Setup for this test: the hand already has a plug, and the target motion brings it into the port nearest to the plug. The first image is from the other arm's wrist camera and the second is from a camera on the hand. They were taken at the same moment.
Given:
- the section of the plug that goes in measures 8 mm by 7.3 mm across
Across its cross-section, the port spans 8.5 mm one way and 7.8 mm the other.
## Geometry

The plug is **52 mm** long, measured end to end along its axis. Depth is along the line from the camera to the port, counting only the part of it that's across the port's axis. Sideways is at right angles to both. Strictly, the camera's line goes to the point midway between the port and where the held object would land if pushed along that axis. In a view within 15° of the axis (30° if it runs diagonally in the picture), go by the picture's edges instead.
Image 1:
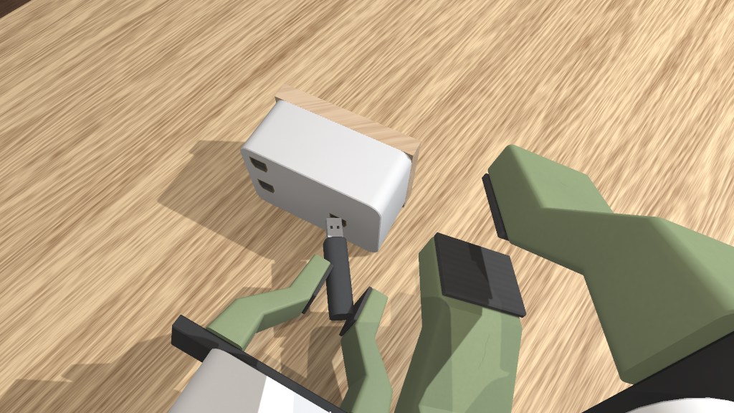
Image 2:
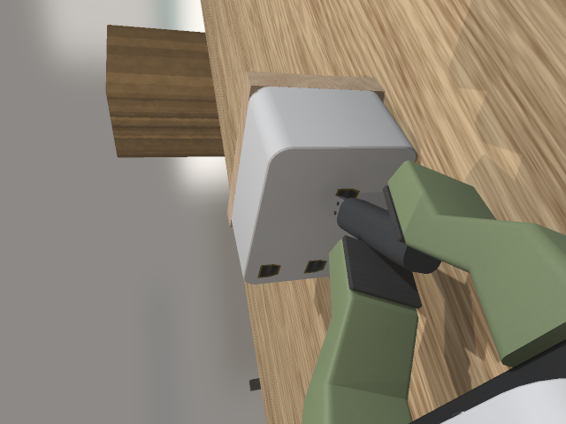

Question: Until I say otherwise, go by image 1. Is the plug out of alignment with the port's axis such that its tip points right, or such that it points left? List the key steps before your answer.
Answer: Tip at (332, 220)
50 mm back along its center line: (341, 313)
If it were straight, that would be at (282, 302)
The difference has a component of 55.8 px right
At about 2.05 px/mm, that's 55.8 / 2.05 = 27.2 mm
Its tail end leans asin(27.2 / 50) = 33° that way, so its tip points left
So: left
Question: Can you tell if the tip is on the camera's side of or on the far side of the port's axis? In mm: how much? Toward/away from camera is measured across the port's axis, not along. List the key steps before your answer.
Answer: Image 1: tip at (332, 220), port at (338, 220)
Image 2: tip at (338, 206), port at (345, 197)
Let g be the gap along the axis, d the offset away from image 1's camera, and s the offset to the right in image 1
s ≈ -2.6 mm
In image 1 it looks 1.5 mm out along the axis: 0.93 g + 0.37 d = 1.5
In image 2 it looks -3.7 mm across the axis (right is positive): 0.65 d + 0.76 s = -3.7
Solving: g = 2.7 mm, d = -2.7 mm
So: 2.7 mm to the camera's side
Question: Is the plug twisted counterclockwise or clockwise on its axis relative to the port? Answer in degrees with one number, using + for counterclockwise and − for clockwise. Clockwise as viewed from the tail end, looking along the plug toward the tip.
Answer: -14
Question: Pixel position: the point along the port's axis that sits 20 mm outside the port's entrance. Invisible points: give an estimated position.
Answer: (319, 251)
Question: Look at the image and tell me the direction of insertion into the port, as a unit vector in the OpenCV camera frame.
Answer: [0.46, -0.78, 0.42]
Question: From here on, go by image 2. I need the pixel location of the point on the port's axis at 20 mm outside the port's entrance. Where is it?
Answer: (364, 239)
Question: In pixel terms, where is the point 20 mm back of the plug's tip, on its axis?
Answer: (364, 220)
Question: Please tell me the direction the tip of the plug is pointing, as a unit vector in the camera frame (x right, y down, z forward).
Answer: [-0.30, -0.24, 0.92]
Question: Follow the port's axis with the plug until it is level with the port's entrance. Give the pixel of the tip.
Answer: (336, 201)
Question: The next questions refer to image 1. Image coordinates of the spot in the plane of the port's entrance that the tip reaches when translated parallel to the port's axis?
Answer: (334, 216)
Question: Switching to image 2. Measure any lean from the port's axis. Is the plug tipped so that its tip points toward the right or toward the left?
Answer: Its tip points toward the left.
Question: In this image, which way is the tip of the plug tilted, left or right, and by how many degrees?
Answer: Left, 18 degrees
